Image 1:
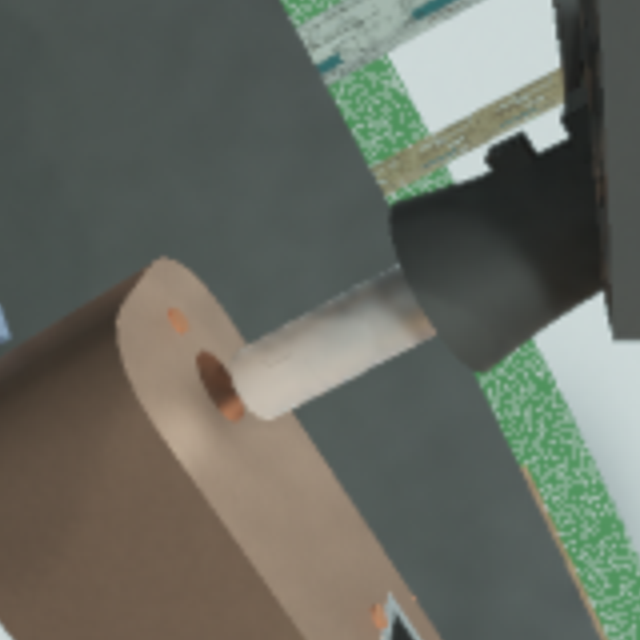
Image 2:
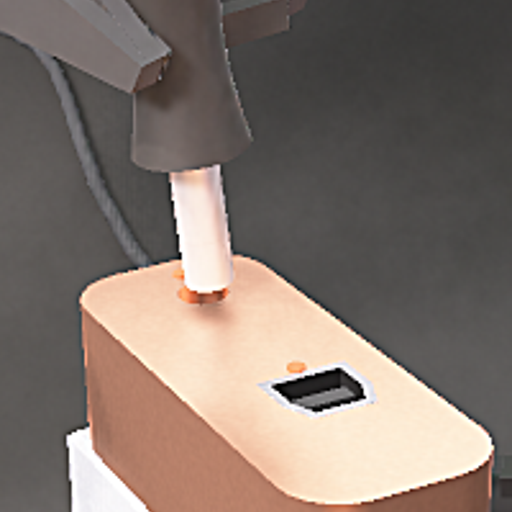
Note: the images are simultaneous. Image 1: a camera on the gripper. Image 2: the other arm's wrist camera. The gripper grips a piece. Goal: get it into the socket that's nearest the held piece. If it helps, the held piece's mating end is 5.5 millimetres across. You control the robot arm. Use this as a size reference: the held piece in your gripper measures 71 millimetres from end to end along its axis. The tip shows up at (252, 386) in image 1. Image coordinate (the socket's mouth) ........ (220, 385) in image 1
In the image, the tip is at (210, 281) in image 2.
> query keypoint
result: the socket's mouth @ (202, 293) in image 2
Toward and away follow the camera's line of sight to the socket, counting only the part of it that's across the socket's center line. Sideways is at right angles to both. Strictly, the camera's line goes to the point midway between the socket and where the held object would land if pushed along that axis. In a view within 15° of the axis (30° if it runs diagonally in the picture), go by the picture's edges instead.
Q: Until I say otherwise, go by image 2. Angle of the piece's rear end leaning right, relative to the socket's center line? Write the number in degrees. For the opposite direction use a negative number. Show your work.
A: Tip at (210, 281)
30 mm back along its center line: (174, 26)
If it were straight, that would be at (201, 21)
The difference has a component of 27.4 px left
At about 9.46 px/mm, that's 27.4 / 9.46 = 2.9 mm
Its rear end leans asin(2.9 / 30) = 6° that way, so its tip points right
=> -6
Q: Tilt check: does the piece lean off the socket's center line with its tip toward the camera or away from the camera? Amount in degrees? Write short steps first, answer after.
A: If it were straight, the piece would be seen about 66° from end-on
It's seen about 65° from end-on
Its rear end leans 66 - 65 = 1° toward the camera, so its tip points away from the camera
=> 1° away
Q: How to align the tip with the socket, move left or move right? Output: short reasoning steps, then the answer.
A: Tip at (210, 281), socket at (202, 293)
Gap along the axis ≈ 1.9 mm
Pushed straight in, it lands at (210, 296)
Its miss has a component of 7.8 px right
Scale that way ≈ 8.8 px/mm
Offset = 7.8 / 8.8 = 0.9 mm
=> left
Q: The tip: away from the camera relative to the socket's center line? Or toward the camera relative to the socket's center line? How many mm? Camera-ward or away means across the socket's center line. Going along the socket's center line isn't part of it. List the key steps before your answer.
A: Image 2: tip at (210, 281), socket at (202, 293)
Image 1: tip at (252, 386), socket at (220, 385)
Let g be the gap along the axis, d the offset away from image 2's camera, and s the offset to the right in image 2
s ≈ 0.9 mm
In image 2 it looks 1.3 mm out along the axis: 0.91 g + 0.42 d = 1.3
In image 1 it looks 1.2 mm across the axis (down is positive): -0.98 d + 0.19 s = 1.2
Solving: g = 1.9 mm, d = -1.0 mm
=> 1.0 mm toward
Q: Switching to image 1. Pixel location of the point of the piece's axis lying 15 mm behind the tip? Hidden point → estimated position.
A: (427, 293)
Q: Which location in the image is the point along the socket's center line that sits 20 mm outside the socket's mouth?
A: (462, 257)
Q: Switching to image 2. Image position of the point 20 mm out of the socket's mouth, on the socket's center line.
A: (196, 125)
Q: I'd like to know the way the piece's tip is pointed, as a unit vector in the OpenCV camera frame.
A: [0.17, 0.85, 0.50]
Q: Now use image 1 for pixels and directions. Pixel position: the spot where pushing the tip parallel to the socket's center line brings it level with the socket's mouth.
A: (230, 398)
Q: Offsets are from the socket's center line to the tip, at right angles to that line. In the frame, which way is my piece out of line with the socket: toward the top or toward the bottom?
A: bottom
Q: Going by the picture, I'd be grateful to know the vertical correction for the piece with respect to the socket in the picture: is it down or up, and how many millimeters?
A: Up, 1.1 mm
